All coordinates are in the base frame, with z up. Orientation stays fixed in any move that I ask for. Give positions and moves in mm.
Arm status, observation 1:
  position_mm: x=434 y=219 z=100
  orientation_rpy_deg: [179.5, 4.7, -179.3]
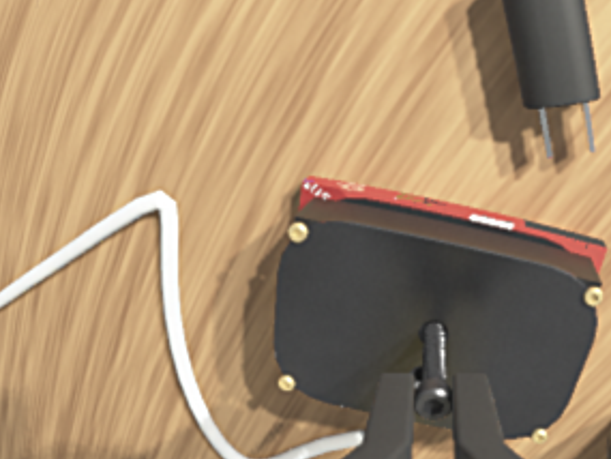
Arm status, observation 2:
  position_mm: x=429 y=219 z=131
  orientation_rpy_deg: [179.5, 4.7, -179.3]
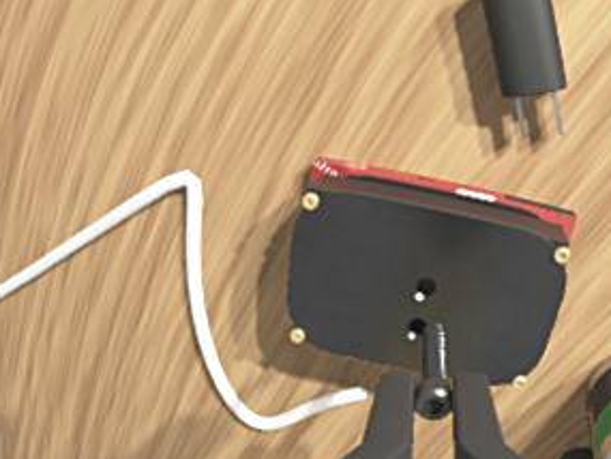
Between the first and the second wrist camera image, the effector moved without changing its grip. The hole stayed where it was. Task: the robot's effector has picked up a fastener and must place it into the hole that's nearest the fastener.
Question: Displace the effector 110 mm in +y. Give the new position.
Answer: x=429 y=329 z=131
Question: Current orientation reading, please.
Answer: [179.5, 4.7, -179.3]
